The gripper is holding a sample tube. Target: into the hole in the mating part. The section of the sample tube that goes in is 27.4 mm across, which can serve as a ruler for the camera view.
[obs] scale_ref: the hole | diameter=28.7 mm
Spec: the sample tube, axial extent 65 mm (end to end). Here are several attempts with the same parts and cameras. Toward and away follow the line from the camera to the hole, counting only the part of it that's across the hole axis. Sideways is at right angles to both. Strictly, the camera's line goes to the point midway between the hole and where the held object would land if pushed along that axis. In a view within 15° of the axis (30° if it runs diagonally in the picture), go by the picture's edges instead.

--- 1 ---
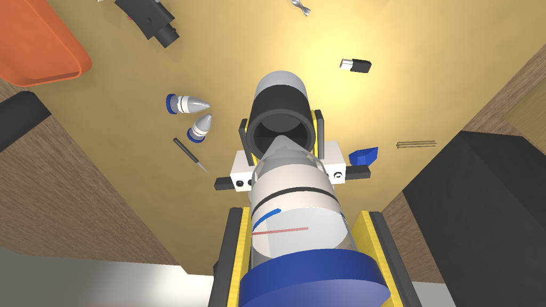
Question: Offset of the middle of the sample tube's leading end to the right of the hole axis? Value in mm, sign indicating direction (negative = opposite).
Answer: 0.4
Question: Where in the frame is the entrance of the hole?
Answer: (280, 140)

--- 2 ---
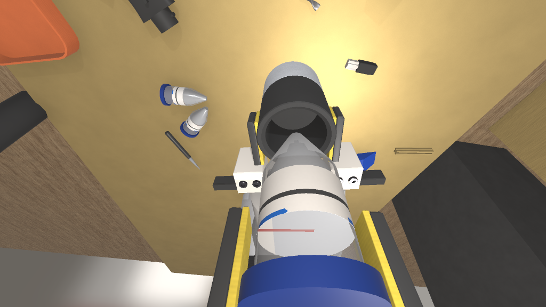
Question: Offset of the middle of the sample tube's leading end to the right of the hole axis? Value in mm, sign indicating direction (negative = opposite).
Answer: 0.0
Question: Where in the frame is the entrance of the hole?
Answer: (296, 138)

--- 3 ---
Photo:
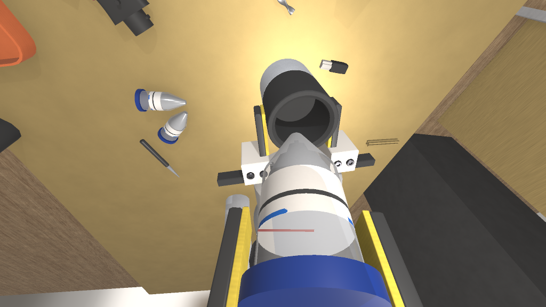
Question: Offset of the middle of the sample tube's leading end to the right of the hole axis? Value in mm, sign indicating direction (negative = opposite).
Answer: -5.5
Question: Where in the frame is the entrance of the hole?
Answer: (303, 125)

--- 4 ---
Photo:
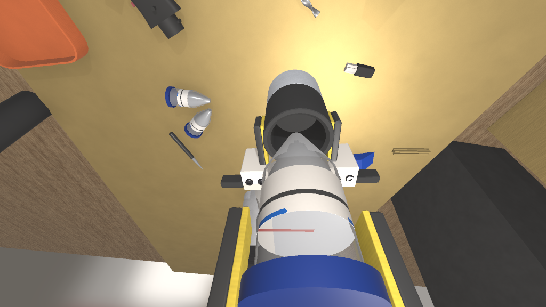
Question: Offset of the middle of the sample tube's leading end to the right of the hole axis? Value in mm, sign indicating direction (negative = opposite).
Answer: -0.9
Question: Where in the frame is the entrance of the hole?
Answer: (298, 140)

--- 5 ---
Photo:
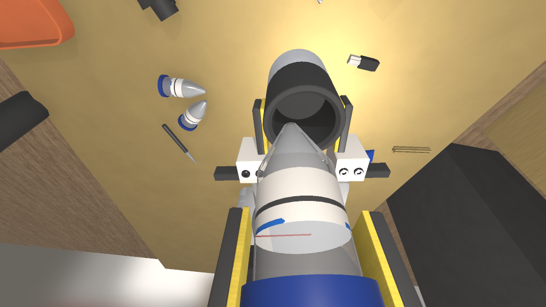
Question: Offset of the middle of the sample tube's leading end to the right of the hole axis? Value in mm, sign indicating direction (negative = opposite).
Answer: -5.8
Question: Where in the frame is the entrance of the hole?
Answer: (303, 125)

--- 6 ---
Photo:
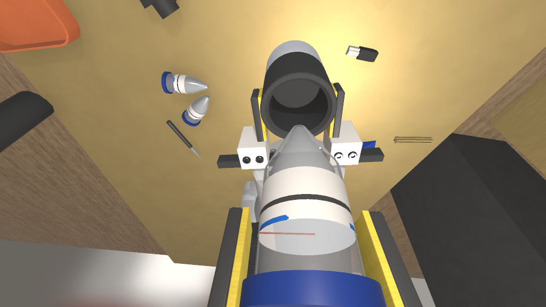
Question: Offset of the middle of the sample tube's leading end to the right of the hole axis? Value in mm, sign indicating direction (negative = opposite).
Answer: -0.6
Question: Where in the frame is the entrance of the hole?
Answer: (298, 111)

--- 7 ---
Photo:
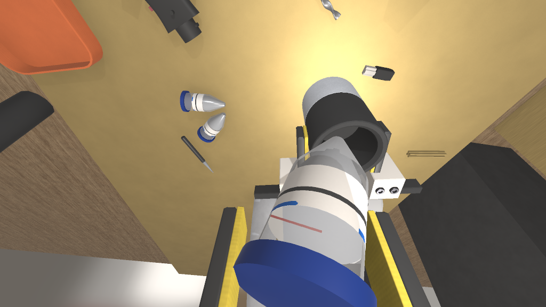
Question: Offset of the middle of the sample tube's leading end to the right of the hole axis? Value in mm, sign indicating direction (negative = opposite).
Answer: -3.1
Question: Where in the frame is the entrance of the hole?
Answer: (348, 153)

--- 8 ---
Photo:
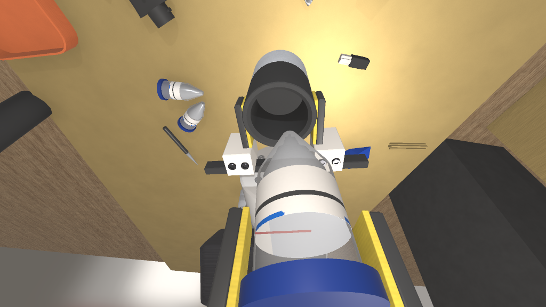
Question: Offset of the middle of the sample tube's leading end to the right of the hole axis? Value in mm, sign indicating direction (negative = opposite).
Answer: 4.7
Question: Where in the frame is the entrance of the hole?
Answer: (279, 118)
